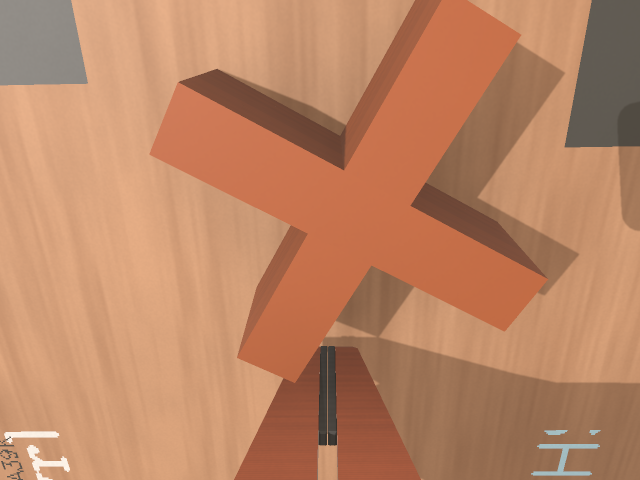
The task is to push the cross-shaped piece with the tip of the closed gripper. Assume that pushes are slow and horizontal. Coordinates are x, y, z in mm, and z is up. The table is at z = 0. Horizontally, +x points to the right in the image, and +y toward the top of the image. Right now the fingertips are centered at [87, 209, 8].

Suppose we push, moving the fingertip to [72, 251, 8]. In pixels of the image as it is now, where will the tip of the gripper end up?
[269, 210]

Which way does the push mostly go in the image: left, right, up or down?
up

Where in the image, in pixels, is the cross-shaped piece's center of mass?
[354, 194]

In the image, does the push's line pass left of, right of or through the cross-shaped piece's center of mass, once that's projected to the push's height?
Left of it

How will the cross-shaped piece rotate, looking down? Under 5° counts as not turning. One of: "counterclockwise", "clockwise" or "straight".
clockwise

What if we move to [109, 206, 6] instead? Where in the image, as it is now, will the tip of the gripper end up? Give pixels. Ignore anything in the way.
[404, 355]

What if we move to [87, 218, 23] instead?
[327, 357]
